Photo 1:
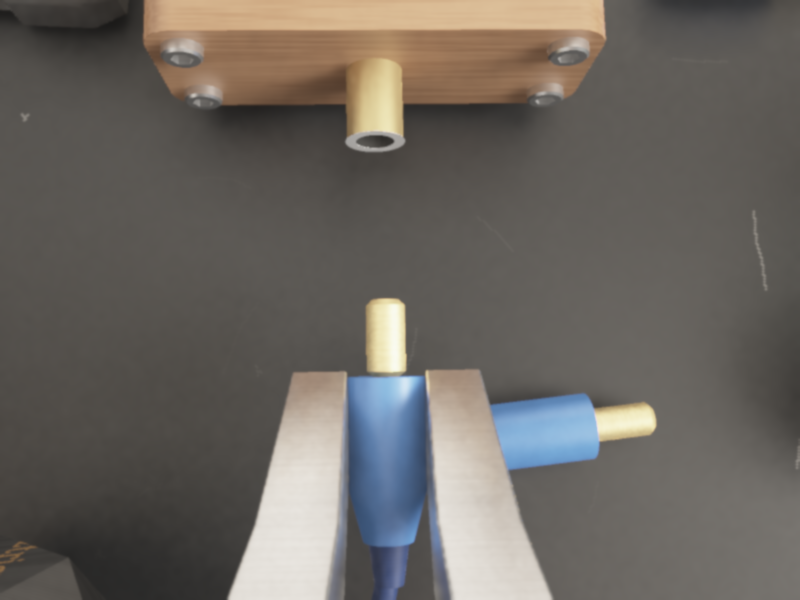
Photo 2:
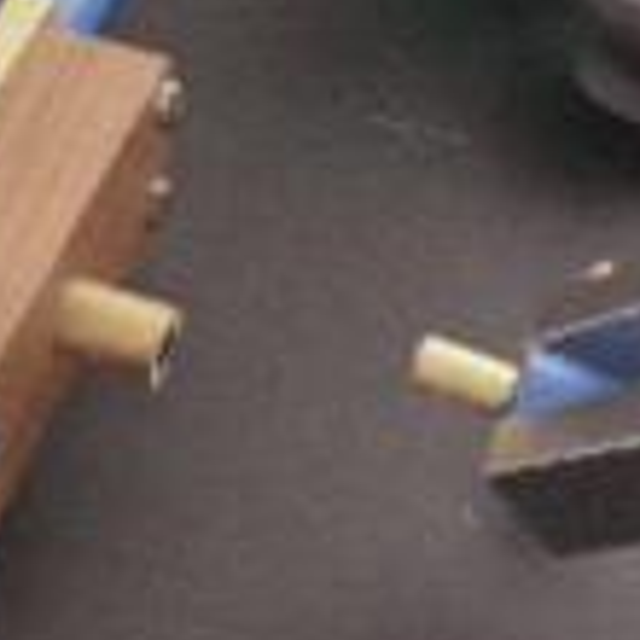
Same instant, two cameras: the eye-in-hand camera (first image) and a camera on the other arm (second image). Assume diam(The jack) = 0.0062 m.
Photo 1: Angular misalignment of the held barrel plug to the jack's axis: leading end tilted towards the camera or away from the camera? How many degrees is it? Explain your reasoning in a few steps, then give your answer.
Leading end at [385, 299]
30 mm back along its center line: [388, 512]
If it were straight, that would be at [390, 514]
The difference has a component of 1.9 px away from the camera
At about 0.75 px/mm, that's 1.9 / 0.75 = 2.5 mm
Its tail end leans asin(2.5 / 30) = 5° that way, so its leading end points towards the camera
=> Towards, 5 deg
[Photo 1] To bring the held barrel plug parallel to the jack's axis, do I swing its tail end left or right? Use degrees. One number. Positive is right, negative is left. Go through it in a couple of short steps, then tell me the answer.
Leading end at [385, 299]
30 mm back along its center line: [388, 512]
If it were straight, that would be at [390, 514]
The difference has a component of 1.7 px left
At about 7.18 px/mm, that's 1.7 / 7.18 = 0.2 mm
Its tail end leans asin(0.2 / 30) = 0° that way
=> 0
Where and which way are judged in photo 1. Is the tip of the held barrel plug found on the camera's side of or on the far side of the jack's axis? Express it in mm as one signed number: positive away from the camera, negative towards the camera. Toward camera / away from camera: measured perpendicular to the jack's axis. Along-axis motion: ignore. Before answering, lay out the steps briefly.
Photo 1: leading end at [385, 299], jack at [375, 141]
Photo 2: leading end at [414, 359], jack at [165, 347]
Let g be the gap along the axis, d the offset away from photo 1's camera, and s the offset to the right in photo 1
s ≈ 1.0 mm
In photo 1 it looks 22.3 mm out along the axis: 0.94 g + 0.34 d = 22.3
In photo 2 it looks -6.7 mm across the axis (down is positive): 0.64 d - 0.76 s = -6.7
Solving: g = 27.1 mm, d = -9.3 mm
=> -9.3
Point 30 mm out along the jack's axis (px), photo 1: [379, 327]
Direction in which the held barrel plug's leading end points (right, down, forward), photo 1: [-0.02, -1.00, 0.07]
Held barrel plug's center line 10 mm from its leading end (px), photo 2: [504, 393]
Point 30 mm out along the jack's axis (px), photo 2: [423, 428]
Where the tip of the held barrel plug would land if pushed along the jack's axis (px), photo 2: [173, 286]
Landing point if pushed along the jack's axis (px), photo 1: [381, 119]
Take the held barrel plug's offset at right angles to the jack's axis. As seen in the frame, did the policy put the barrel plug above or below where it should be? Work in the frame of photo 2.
Above
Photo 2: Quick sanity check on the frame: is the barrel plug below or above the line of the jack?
Above
